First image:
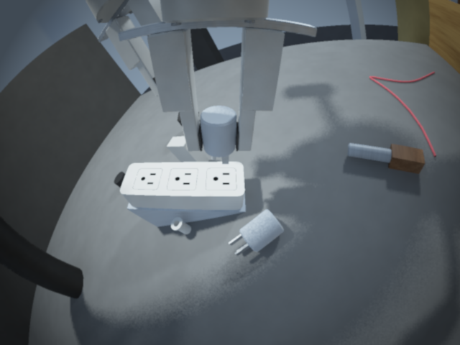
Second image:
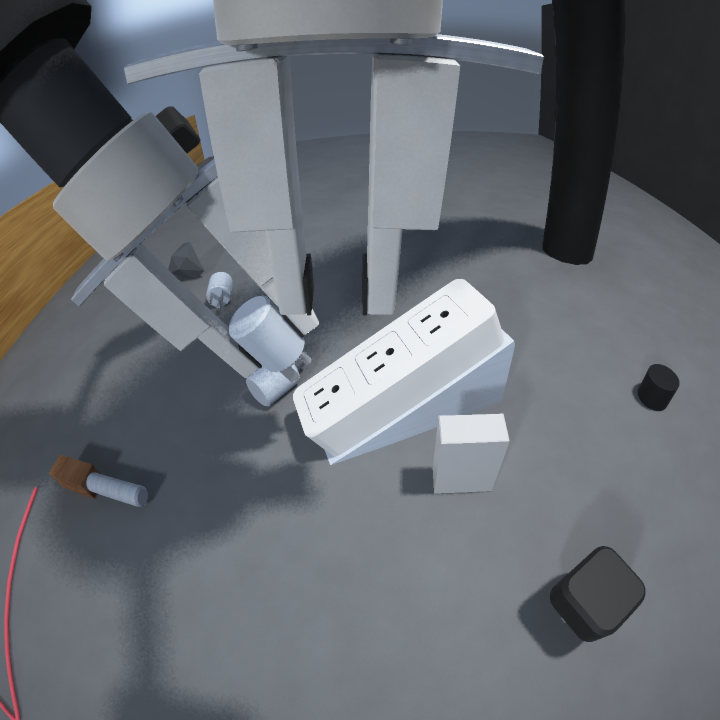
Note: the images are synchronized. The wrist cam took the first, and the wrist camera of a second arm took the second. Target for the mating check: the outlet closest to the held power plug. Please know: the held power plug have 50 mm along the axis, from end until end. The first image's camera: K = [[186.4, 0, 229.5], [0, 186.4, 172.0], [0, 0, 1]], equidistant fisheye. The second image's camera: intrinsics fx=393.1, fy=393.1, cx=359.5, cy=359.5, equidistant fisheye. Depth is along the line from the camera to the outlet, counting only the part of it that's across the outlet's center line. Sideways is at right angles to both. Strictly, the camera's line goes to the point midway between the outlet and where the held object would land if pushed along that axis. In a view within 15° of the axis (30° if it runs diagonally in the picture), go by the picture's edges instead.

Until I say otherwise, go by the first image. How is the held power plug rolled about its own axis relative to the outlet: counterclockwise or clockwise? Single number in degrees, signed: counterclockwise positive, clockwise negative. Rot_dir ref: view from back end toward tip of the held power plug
0
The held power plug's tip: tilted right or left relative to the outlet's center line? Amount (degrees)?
0°
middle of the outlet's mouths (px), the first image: [221, 178]
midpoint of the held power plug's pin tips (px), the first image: [220, 158]
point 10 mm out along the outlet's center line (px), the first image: [220, 172]
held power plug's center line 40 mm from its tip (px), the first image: [218, 124]
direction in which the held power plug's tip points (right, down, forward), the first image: [-0.01, 0.62, 0.79]
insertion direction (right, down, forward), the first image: [0.00, 0.62, 0.78]
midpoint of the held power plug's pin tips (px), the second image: [300, 367]
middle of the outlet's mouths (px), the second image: [327, 393]
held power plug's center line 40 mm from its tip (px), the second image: [258, 326]
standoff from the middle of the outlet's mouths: 31 mm
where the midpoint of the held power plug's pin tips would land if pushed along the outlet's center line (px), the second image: [327, 394]
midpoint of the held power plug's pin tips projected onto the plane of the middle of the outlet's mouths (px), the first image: [221, 178]
